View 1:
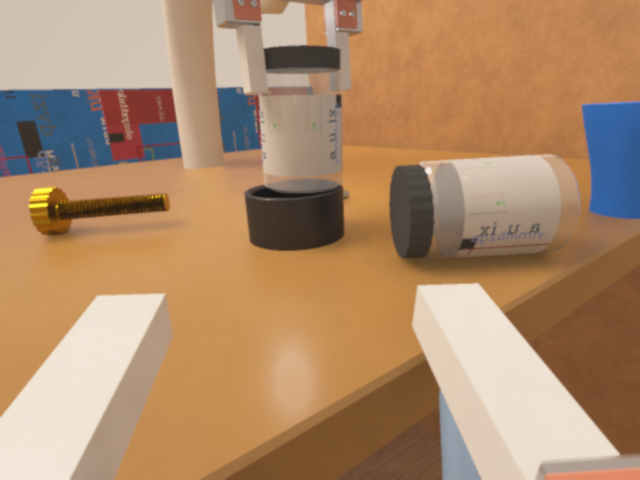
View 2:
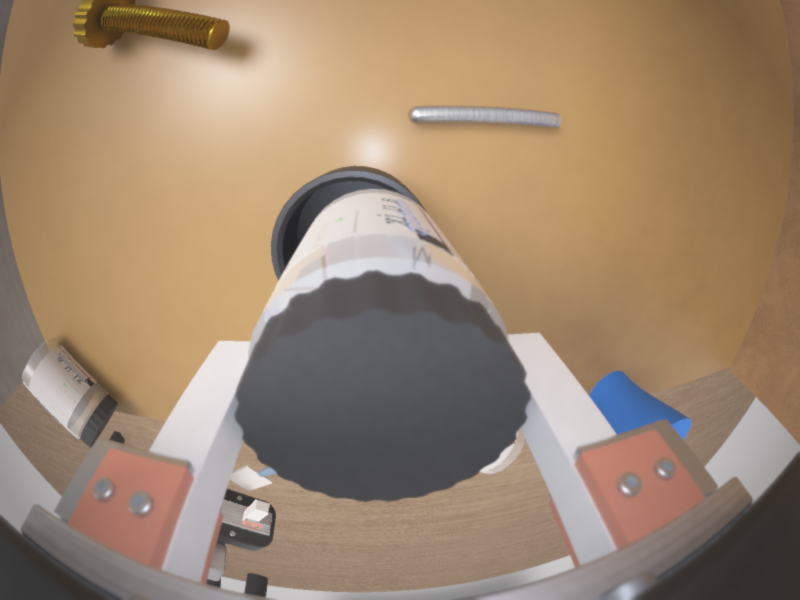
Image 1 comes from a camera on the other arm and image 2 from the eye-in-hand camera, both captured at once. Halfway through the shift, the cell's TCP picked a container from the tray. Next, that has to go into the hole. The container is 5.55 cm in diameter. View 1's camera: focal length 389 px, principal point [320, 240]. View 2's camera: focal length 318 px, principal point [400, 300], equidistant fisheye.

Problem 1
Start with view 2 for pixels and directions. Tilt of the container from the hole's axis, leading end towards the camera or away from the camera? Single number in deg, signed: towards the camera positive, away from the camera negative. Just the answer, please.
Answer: 2

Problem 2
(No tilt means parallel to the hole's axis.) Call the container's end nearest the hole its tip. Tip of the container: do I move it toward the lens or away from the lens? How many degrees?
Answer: Away from the lens, 2°
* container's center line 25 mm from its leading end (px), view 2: [374, 283]
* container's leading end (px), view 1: [303, 185]
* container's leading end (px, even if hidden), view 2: [373, 256]
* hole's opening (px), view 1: [293, 188]
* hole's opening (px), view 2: [352, 255]

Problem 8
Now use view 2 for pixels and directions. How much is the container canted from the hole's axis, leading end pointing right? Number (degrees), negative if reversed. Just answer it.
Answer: -1
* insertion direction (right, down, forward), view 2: [-0.08, -0.45, 0.89]
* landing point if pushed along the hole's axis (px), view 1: [303, 186]
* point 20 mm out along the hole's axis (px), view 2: [349, 273]
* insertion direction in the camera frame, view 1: [0.05, 0.95, 0.31]
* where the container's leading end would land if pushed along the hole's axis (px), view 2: [373, 255]
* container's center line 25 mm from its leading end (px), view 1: [302, 149]

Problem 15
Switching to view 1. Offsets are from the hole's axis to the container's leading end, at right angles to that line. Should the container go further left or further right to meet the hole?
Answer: left

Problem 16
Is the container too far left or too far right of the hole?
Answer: right

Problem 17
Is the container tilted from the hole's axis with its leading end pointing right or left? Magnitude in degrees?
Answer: 2 deg left

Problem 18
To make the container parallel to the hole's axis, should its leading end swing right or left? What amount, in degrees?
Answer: 2 deg right
